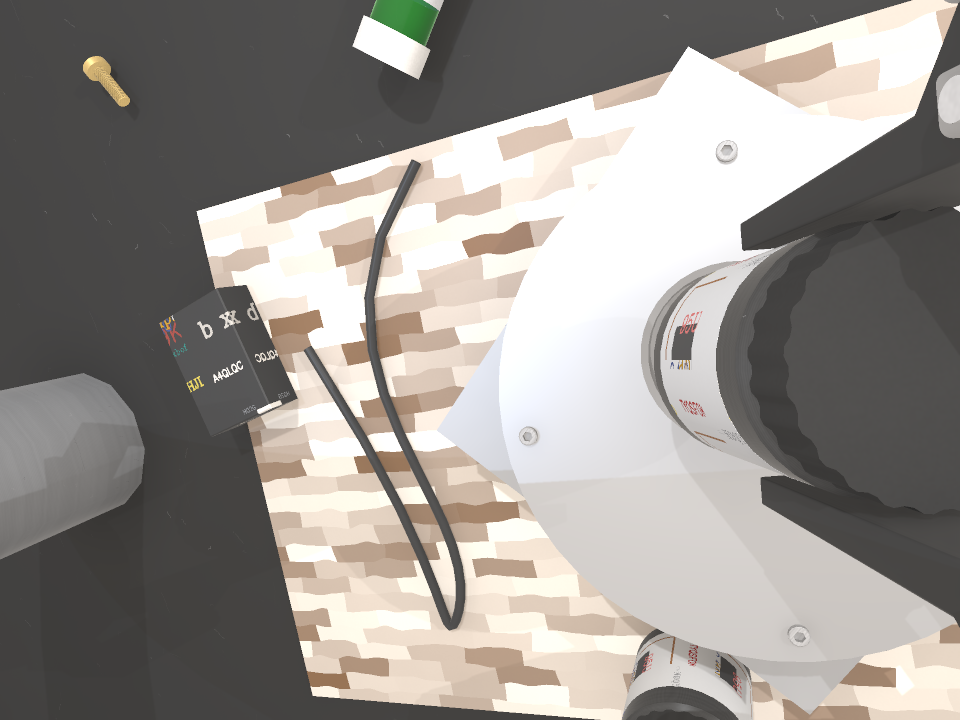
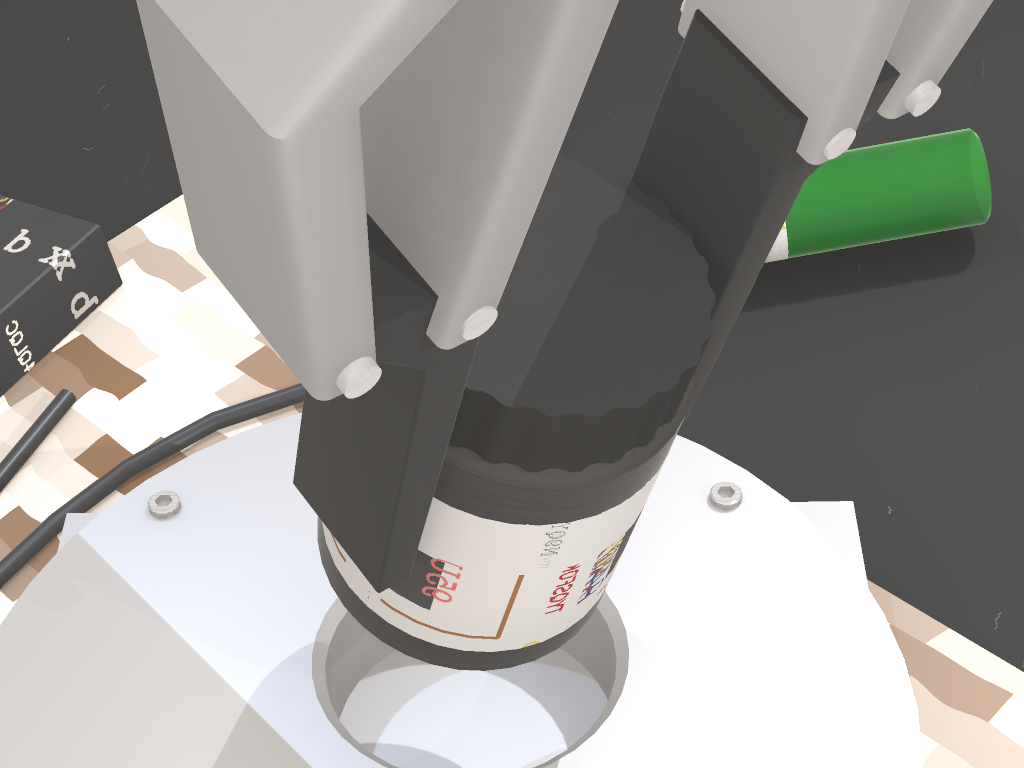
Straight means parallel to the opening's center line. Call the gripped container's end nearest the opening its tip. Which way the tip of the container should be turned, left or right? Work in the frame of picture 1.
It should be turned to the right.
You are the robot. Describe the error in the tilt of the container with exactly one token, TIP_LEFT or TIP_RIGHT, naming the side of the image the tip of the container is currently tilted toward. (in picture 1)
TIP_LEFT
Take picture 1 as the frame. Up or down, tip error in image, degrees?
Down 4°
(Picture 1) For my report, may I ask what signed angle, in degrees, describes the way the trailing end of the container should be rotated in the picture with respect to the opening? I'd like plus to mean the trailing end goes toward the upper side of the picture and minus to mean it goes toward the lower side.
-4°
